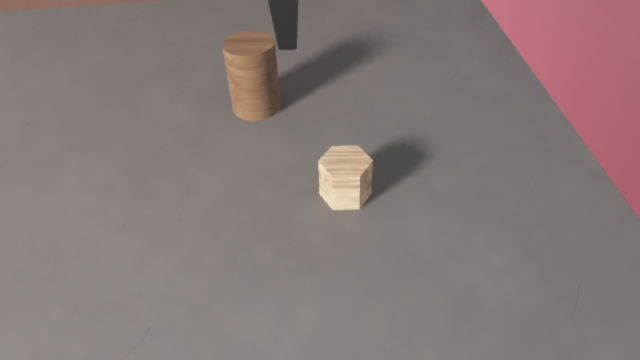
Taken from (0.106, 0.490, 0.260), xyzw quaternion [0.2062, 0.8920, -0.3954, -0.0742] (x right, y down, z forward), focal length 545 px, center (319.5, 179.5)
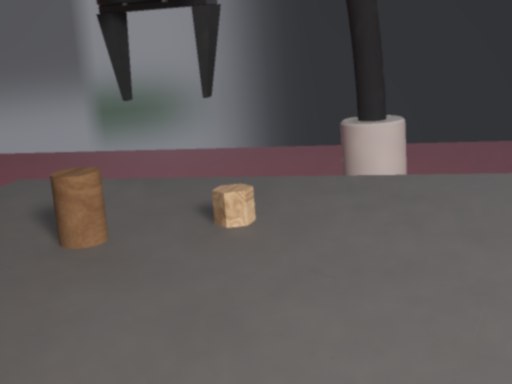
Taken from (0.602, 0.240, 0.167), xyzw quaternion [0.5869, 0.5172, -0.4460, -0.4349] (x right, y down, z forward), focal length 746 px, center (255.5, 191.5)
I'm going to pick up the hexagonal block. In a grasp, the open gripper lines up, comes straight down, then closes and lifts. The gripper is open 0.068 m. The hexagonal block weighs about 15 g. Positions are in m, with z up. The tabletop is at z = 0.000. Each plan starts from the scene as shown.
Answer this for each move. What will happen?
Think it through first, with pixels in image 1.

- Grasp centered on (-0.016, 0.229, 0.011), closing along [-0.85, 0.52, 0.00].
Open fingertips: (281, 160) and (378, 164)
Their height above the table: 0.011 m
Way in: clear.
The fingers overlap it by 0.018 m from their tips.
They only catch its edge, so the first finger pushes it aside.
Answer: A finger catches its edge, and pushes it aside.

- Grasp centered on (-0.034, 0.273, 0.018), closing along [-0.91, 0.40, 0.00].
Open fingertips: (331, 187) and (436, 183)
Their height above the table: 0.018 m
Way in: a finger hits the hexagonal block at (326, 171).
Answer: A finger hits the hexagonal block on the way in.

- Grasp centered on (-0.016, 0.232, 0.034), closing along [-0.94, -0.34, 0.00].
Open fingertips: (294, 164) and (364, 117)
Their height above the table: 0.034 m
Way in: clear.
Between the pads: nothing. They close 0.004 m short of it.
Answer: The fingers miss it, and close on air.

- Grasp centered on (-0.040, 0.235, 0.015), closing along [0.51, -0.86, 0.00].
Open fingertips: (324, 137) and (408, 170)
Their height above the table: 0.015 m
Way in: clear.
Between the pads: nothing. They close 0.006 m to the side of it.
Answer: The fingers miss it, and close on air.

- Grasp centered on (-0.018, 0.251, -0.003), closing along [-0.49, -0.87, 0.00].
Open fingertips: (345, 233) and (349, 164)
Their height above the table: -0.003 m
Way in: a finger hits the table at (343, 161).
Answer: A finger hits the table on the way in.
